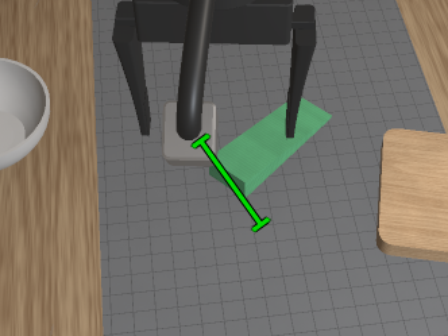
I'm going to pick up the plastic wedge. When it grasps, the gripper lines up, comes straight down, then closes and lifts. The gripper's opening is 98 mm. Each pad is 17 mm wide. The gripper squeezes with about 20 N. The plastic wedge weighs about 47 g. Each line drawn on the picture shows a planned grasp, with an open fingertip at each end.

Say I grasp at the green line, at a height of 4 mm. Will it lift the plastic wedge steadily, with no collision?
Yes
